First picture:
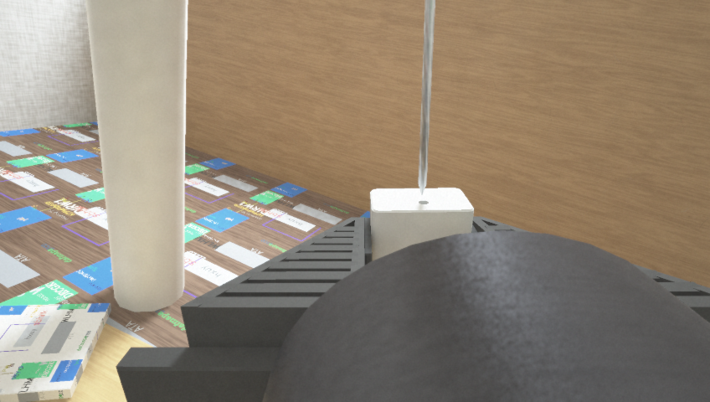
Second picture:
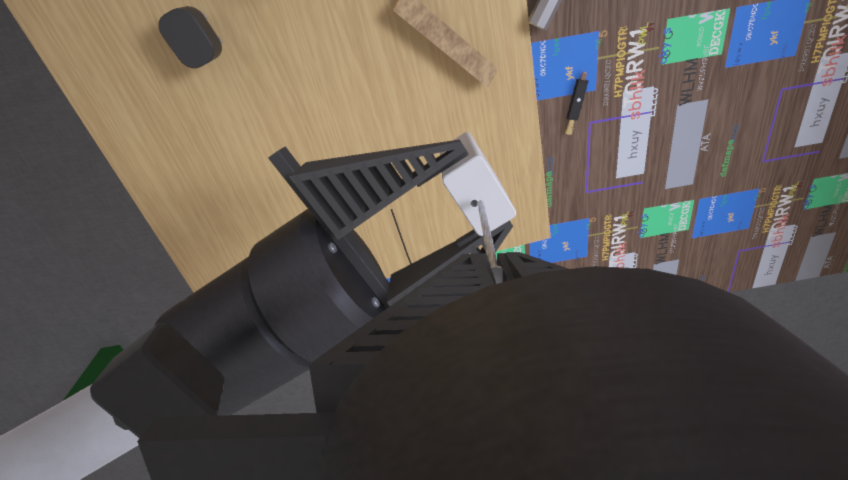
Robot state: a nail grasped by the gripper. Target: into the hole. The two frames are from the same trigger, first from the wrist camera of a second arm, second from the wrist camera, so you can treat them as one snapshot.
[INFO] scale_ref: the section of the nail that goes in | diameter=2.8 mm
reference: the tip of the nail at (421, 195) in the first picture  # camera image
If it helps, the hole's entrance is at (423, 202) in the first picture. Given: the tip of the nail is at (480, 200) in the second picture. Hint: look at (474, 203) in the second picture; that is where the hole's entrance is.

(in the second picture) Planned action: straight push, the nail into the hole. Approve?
Not yet. Swing the nail's tail end 2° to the right, pivoting on its tip. Shift the nail 2.8 mm to the left and 0.9 mm away from the viewer. Then guide it straight in.
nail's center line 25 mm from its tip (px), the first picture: (425, 122)
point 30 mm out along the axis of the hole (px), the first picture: (429, 112)
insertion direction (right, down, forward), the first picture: [0.02, 0.92, 0.39]
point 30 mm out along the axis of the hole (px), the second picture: (481, 226)
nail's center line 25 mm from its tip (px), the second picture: (484, 219)
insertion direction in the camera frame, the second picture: [0.01, -0.38, 0.93]
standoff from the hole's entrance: 1.5 mm
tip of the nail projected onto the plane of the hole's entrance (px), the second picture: (479, 199)
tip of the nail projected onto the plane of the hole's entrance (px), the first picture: (421, 199)
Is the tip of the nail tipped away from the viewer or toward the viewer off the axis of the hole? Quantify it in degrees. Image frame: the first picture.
2° away
